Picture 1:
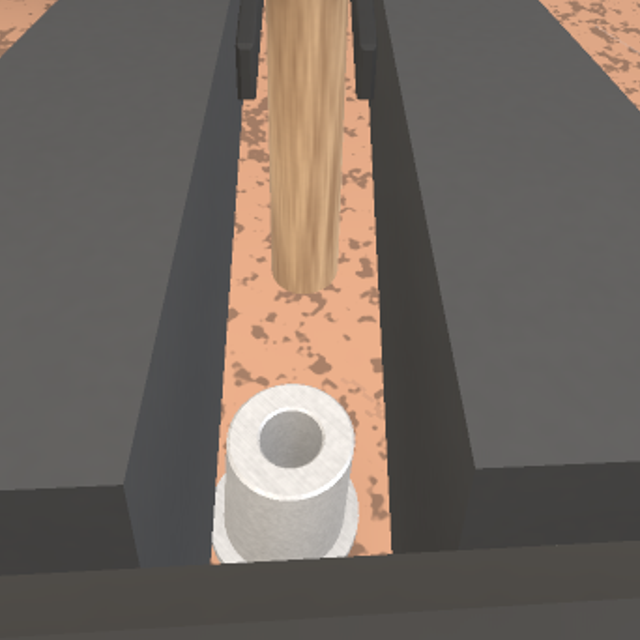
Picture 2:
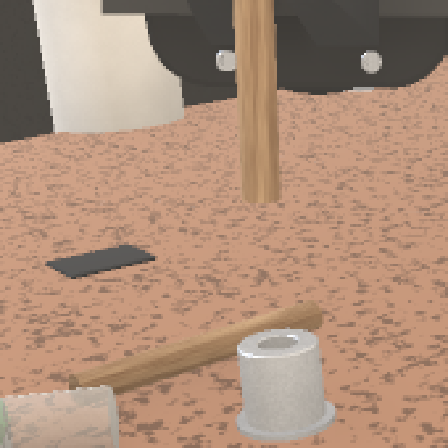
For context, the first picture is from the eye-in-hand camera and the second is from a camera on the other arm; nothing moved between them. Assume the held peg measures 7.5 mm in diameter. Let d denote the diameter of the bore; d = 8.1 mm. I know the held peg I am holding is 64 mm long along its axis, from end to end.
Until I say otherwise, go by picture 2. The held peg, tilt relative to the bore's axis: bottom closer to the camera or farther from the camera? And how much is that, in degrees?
closer, 3.8°
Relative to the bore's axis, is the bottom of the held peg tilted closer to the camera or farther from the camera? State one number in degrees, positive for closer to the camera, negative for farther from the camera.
3.8
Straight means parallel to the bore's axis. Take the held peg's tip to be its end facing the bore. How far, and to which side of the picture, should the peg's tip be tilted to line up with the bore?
4.0° to the right
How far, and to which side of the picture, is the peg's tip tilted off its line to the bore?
4.0° to the left
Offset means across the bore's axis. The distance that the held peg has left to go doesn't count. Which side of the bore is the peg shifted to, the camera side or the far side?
The camera side, 0.8 mm.
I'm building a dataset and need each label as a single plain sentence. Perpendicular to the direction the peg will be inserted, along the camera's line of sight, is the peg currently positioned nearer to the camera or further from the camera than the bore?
It is positioned nearer to the camera.
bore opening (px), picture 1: (291, 436)
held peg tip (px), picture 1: (304, 266)
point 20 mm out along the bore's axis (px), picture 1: (300, 330)
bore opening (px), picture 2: (277, 342)
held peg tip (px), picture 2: (261, 199)
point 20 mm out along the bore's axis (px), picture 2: (267, 246)
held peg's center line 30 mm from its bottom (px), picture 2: (254, 38)
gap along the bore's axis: 29.6 mm
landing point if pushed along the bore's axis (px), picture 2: (277, 343)
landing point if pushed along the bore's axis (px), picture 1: (290, 431)
